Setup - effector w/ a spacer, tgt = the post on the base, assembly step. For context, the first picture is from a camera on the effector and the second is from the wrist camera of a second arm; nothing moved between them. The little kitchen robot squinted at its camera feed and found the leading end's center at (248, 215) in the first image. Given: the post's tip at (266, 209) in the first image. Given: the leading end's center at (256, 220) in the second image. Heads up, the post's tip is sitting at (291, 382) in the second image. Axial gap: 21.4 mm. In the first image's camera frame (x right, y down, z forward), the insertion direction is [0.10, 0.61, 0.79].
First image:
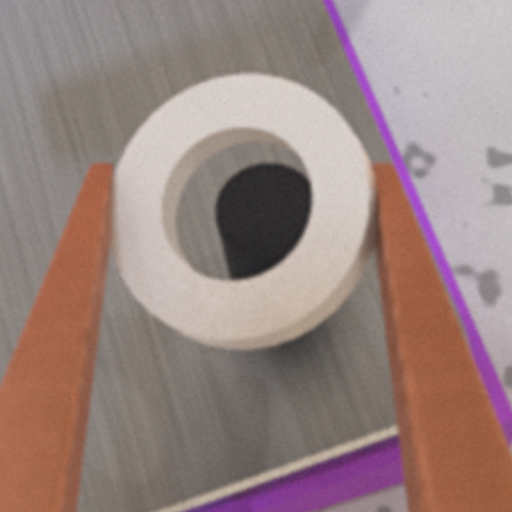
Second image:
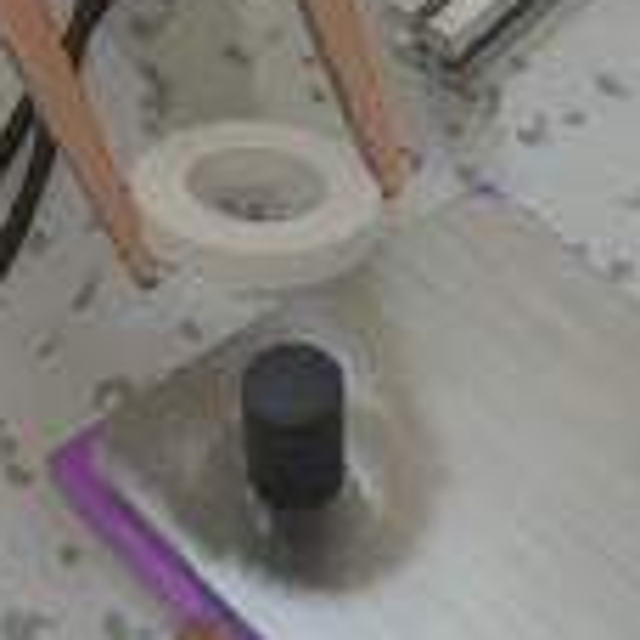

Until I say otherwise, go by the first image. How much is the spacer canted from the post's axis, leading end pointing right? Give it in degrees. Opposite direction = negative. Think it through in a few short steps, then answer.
Leading end at (248, 215)
10 mm back along its center line: (226, 192)
If it were straight, that would be at (240, 176)
The difference has a component of 17.3 px left
At about 8.44 px/mm, that's 17.3 / 8.44 = 2.0 mm
Its tail end leans asin(2.0 / 10) = 12° that way, so its leading end points right
Answer: +12
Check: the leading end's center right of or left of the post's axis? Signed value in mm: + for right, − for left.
-2.5
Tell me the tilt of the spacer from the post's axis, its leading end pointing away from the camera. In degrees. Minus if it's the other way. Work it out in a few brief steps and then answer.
Leading end at (248, 215)
10 mm back along its center line: (226, 192)
If it were straight, that would be at (240, 176)
The difference has a component of 11.6 px toward the camera
At about 7.47 px/mm, that's 11.6 / 7.47 = 1.6 mm
Its tail end leans asin(1.6 / 10) = 9° that way, so its leading end points away from the camera
Answer: +9
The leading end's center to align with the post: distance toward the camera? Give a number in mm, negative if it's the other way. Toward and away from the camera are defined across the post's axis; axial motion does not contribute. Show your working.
The first image: leading end at (248, 215), post at (266, 209)
The second image: leading end at (256, 220), post at (291, 382)
Let g be the gap along the axis, d the offset away from the first image's camera, and s the offset to the right in the first image
s ≈ -2.5 mm
In the first image it looks -0.3 mm out along the axis: 0.47 g + 0.88 d + 0.01 s = -0.3
In the second image it looks 22.2 mm out along the axis: 0.62 g - 0.69 d - 0.37 s = 22.2
Solving: g = 21.3 mm, d = -11.7 mm
Answer: -11.7
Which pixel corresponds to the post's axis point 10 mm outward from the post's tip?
(260, 174)
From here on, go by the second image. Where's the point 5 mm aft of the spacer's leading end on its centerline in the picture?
(257, 188)
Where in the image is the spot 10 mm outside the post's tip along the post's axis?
(288, 337)
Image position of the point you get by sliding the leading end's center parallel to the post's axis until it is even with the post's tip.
(264, 322)
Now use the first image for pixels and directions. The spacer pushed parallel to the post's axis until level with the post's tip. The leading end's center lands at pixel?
(264, 289)
